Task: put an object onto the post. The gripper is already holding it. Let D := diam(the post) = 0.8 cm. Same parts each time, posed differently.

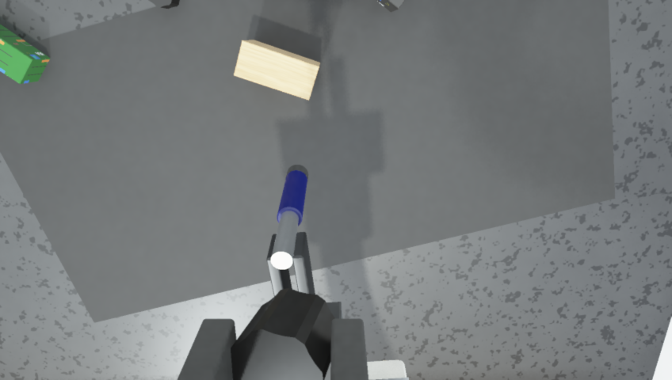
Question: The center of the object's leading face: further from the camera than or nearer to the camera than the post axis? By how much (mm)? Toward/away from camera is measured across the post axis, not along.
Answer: 1.5 mm nearer
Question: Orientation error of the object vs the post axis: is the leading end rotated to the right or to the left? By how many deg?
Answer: 14 deg right
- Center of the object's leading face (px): (299, 326)

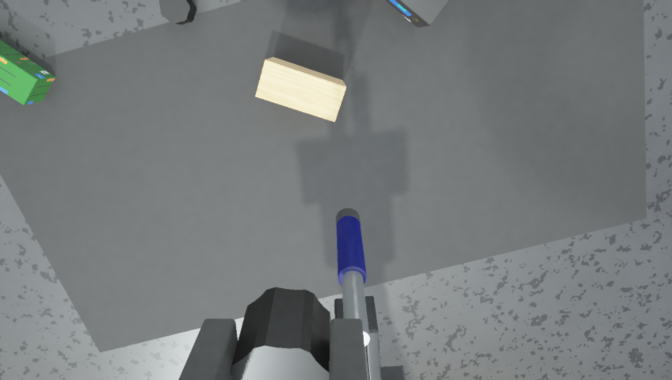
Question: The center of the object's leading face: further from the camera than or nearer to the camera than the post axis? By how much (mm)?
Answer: 9.7 mm nearer
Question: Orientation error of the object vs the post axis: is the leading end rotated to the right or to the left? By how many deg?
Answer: 1 deg right
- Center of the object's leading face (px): (288, 318)

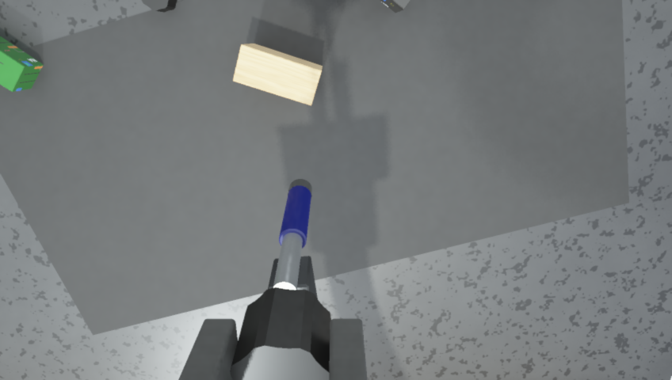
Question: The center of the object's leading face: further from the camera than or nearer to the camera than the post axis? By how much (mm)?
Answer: 2.8 mm nearer
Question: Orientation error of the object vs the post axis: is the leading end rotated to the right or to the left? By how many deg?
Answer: 0 deg
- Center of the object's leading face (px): (288, 318)

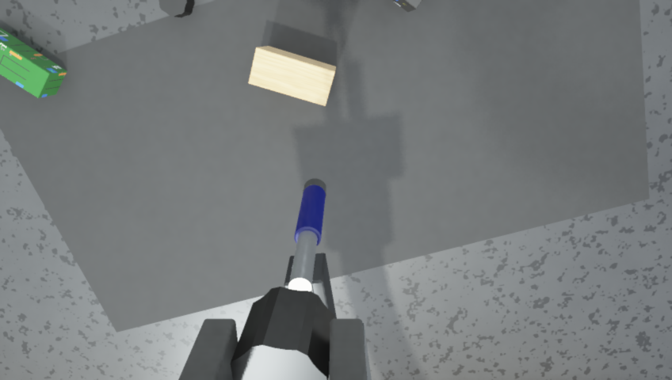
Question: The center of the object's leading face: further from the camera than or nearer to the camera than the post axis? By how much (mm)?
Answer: 4.7 mm nearer
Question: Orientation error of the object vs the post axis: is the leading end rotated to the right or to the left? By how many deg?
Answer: 4 deg right
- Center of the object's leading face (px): (292, 318)

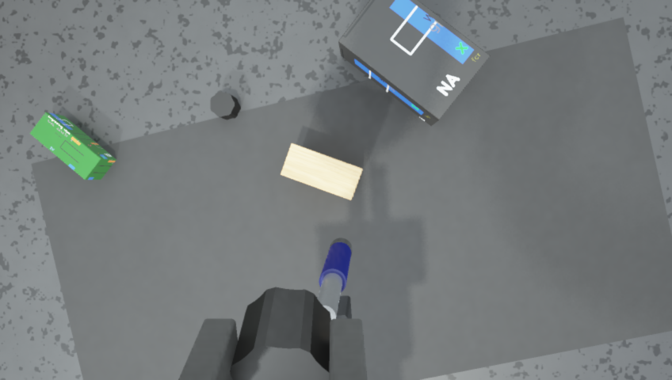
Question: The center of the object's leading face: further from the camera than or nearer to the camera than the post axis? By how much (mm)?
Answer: 2.0 mm nearer
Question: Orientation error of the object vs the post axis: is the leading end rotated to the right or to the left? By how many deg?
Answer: 10 deg left
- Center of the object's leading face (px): (288, 318)

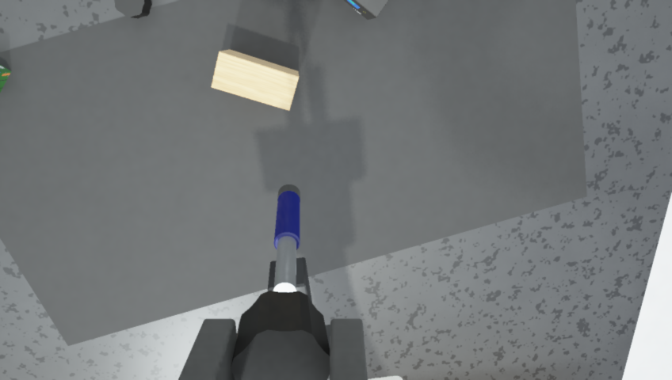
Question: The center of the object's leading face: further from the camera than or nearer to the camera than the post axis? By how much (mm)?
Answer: 6.6 mm nearer
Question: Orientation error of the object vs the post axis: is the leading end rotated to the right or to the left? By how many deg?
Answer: 2 deg left
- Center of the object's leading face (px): (282, 327)

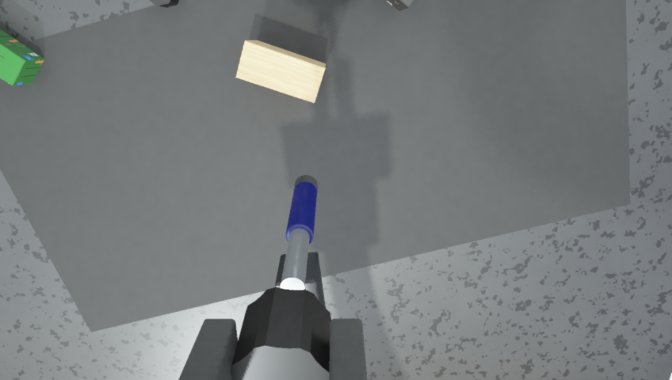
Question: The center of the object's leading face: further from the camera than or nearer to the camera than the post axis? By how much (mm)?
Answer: 0.0 mm
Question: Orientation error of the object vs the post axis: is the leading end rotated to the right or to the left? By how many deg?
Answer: 0 deg
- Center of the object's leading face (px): (288, 318)

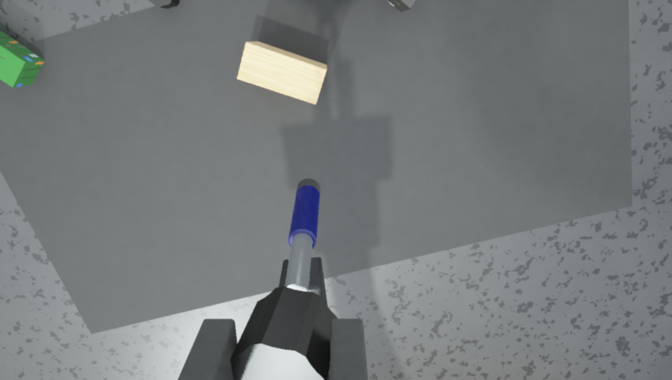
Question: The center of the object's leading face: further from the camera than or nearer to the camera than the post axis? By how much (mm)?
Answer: 0.9 mm nearer
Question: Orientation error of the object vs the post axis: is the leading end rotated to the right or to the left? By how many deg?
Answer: 9 deg right
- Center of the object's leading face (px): (296, 319)
